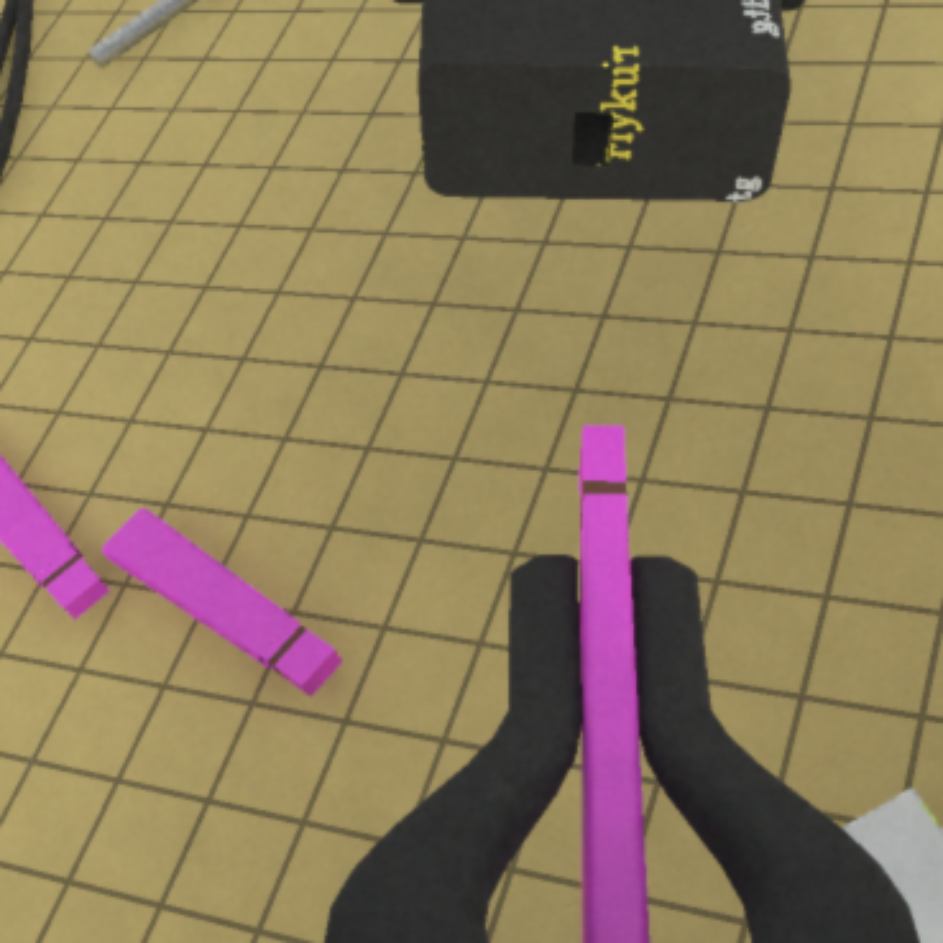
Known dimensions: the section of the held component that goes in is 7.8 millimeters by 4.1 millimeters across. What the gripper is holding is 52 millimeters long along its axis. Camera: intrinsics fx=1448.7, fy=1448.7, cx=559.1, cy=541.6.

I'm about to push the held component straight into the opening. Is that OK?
Yes. It's lined up and straight, so guide it straight in.
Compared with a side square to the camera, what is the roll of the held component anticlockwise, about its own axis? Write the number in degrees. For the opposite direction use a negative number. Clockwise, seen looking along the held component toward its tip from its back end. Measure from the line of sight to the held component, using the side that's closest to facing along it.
-4
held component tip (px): (601, 446)
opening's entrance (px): (592, 139)
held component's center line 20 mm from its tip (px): (605, 624)
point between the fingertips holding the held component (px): (602, 567)
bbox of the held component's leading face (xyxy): [579, 424, 624, 468]
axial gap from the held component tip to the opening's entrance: 42.8 mm
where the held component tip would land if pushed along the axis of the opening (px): (592, 139)
